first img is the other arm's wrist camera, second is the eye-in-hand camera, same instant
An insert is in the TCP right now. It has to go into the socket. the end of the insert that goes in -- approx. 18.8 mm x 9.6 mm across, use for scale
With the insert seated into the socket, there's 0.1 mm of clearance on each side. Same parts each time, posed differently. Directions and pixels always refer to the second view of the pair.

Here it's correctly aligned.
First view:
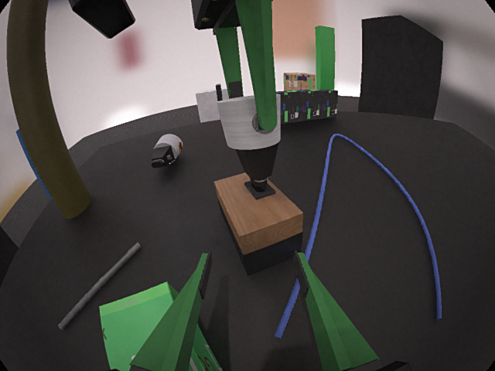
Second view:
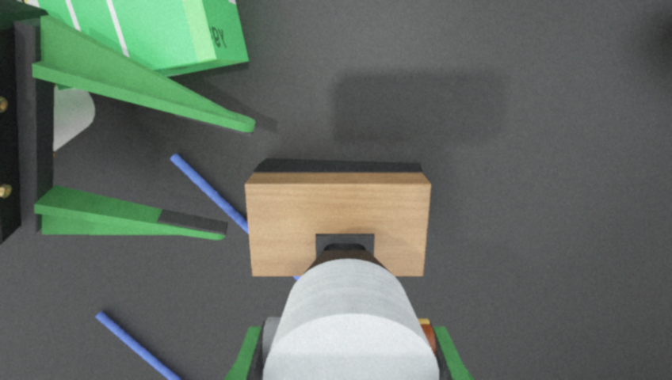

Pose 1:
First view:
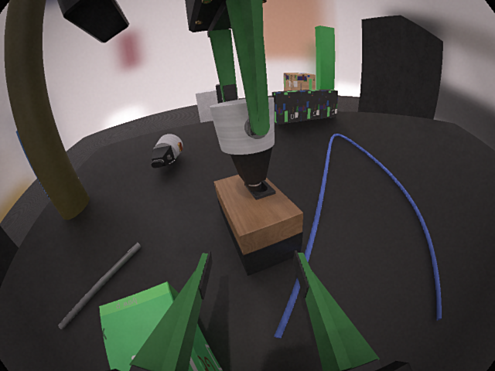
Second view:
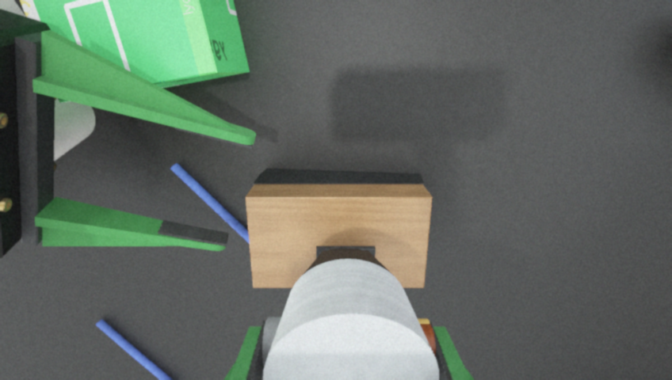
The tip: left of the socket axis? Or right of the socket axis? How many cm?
0.0 cm
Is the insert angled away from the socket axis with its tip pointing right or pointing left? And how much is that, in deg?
0.0 degrees
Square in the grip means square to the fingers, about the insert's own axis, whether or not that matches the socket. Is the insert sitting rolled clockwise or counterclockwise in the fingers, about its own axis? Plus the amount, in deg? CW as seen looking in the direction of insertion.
0.0 degrees
